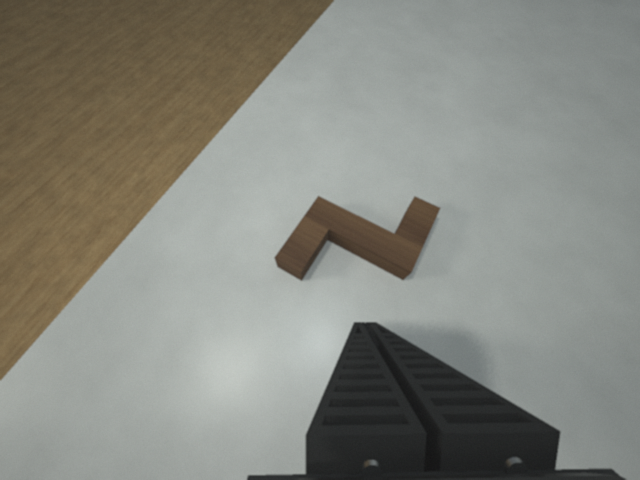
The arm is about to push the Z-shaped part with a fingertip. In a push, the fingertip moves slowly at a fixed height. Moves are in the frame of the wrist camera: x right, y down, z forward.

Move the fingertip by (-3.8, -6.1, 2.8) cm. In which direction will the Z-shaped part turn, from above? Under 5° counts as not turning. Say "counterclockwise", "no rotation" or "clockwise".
clockwise
